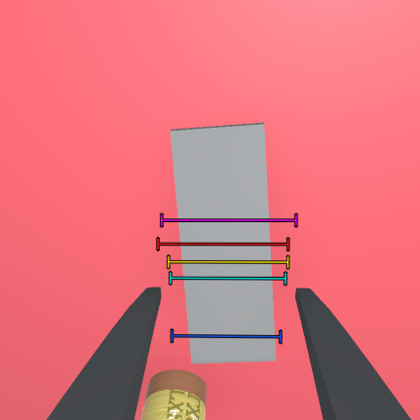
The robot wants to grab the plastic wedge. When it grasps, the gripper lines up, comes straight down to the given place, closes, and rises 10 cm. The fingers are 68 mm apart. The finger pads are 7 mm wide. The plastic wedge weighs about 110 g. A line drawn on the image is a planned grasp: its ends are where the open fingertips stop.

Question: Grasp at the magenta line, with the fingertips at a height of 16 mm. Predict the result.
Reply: It's held firmly, and lifts cleanly.
